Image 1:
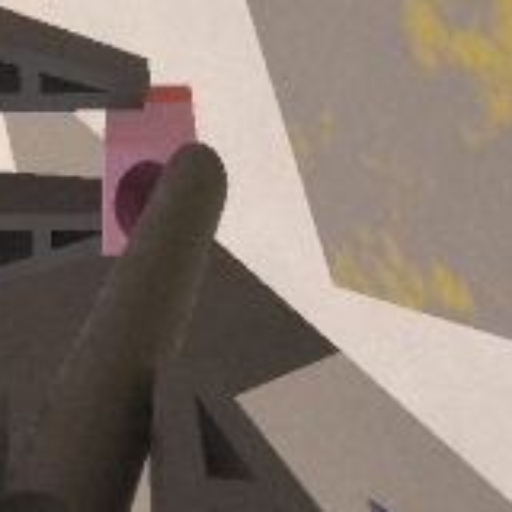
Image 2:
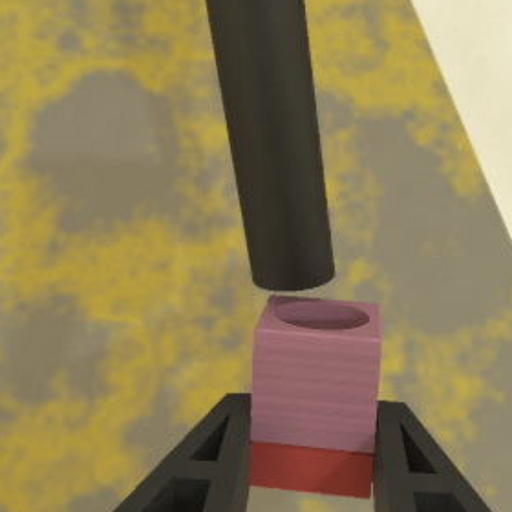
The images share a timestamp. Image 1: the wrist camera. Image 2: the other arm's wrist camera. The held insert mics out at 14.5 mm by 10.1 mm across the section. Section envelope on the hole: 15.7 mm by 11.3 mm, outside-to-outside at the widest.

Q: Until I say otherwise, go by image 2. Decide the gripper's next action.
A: Swing the held insert's rear end 9° right and 10° away from the camera, pivoting on its tip. Shift the held insert 4.9 mm right and 7.3 mm toward the camera. Then slide it straight in.
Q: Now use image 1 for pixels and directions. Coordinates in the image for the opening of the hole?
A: (149, 204)
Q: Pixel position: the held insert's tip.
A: (195, 186)
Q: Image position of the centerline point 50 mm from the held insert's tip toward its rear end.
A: (133, 340)
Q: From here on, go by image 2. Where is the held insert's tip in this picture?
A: (293, 276)
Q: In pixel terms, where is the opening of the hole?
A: (321, 314)
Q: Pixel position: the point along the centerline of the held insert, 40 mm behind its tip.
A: (260, 41)
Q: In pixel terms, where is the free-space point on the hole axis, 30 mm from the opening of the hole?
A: (331, 129)
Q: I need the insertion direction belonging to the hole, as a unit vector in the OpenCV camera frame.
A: [-0.05, 0.98, 0.18]
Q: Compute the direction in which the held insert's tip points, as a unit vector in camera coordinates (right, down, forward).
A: [0.11, 0.93, 0.35]
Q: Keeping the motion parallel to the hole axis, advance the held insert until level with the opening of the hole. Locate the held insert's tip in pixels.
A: (292, 296)
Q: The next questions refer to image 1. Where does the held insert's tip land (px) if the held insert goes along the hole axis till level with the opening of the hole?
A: (193, 174)
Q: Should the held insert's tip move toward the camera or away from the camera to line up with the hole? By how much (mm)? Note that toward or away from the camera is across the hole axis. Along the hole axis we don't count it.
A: Away, 4.9 mm
